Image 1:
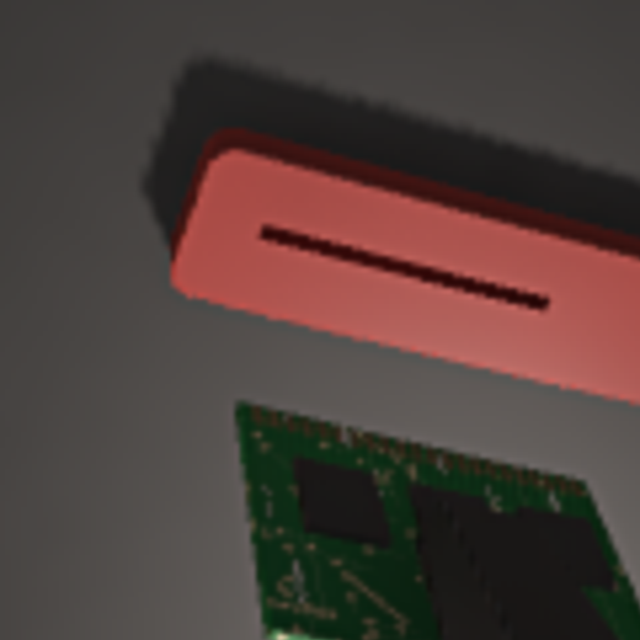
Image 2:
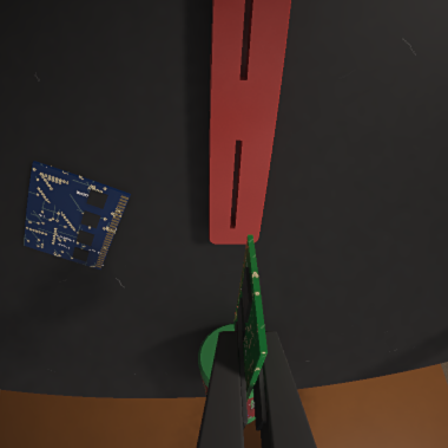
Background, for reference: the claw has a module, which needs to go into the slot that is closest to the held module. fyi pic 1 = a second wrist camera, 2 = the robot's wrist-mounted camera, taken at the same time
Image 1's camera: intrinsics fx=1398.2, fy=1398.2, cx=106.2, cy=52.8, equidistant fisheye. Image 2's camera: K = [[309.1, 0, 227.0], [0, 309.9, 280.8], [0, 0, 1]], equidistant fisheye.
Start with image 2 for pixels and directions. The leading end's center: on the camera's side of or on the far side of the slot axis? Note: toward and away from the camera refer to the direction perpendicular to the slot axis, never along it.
Far side

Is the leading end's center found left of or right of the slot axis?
Left

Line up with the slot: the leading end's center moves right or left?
Right

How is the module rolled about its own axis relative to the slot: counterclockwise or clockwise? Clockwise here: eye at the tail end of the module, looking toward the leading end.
Clockwise

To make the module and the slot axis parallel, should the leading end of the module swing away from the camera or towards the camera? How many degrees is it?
1.6° towards

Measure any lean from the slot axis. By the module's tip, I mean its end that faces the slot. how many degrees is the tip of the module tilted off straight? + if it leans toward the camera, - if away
-1.6°
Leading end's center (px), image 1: (417, 448)
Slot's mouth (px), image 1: (409, 269)
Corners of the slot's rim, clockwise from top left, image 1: (263, 223), (551, 298), (545, 312), (257, 238)
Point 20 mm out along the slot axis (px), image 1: (432, 344)
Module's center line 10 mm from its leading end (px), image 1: (433, 500)
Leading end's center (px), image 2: (241, 284)
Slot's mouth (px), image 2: (235, 188)
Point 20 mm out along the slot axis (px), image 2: (239, 218)
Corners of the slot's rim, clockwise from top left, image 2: (235, 140), (242, 140), (235, 228), (229, 228)
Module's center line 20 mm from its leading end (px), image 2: (245, 335)
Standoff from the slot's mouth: 46.7 mm
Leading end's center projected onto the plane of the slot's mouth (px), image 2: (232, 202)
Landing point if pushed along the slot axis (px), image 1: (366, 253)
